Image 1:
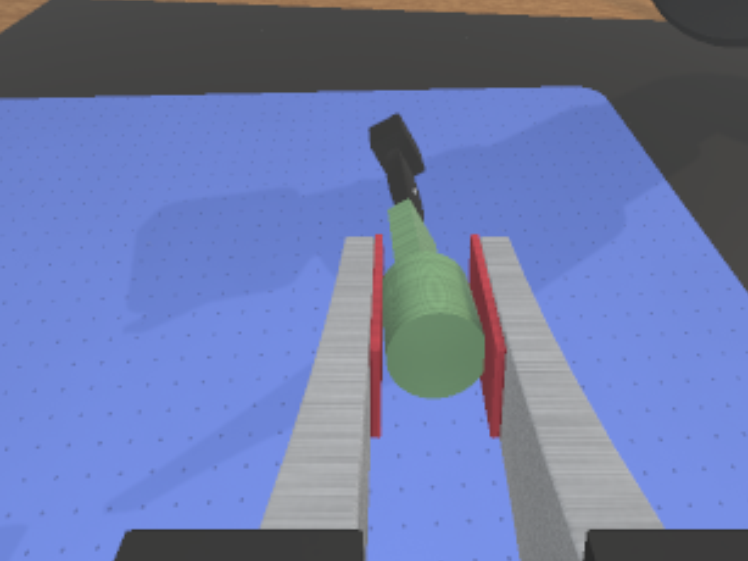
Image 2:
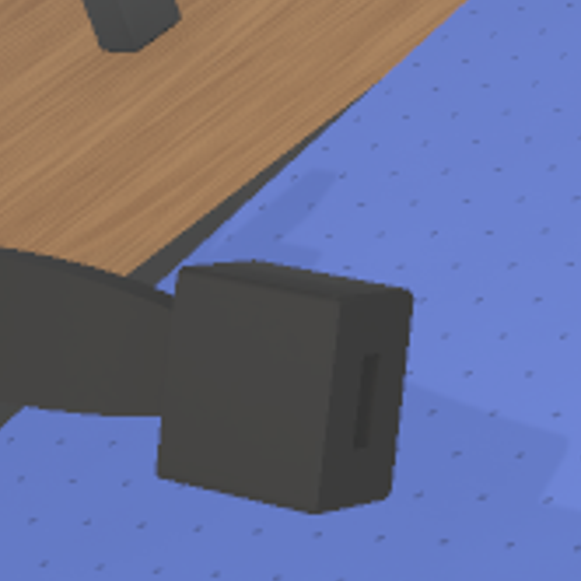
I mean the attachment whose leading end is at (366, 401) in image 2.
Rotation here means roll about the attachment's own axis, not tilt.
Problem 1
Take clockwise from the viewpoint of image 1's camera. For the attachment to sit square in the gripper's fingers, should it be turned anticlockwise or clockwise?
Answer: clockwise
